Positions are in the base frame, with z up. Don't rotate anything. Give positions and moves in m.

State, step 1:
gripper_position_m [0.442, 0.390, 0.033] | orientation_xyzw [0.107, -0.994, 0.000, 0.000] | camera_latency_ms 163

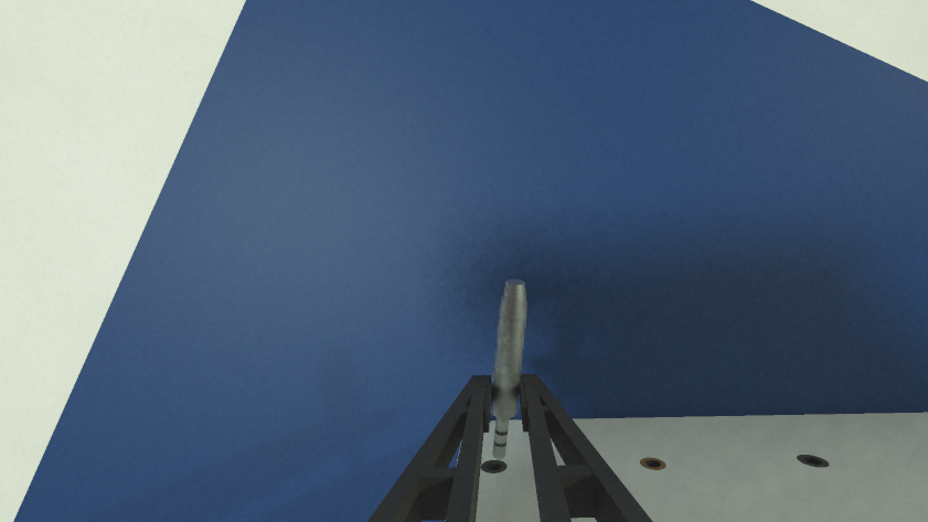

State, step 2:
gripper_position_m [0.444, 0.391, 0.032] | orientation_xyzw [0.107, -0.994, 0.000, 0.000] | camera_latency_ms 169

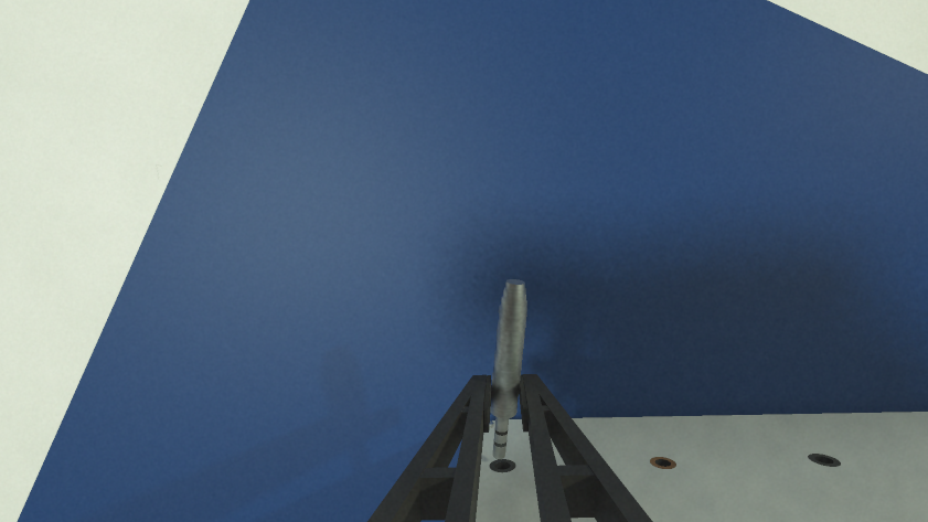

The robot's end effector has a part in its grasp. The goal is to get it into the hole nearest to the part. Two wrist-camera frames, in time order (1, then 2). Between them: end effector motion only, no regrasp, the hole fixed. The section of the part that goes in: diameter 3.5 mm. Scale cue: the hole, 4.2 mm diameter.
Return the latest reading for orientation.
[0.107, -0.994, 0.000, 0.000]

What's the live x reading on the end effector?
0.444 m
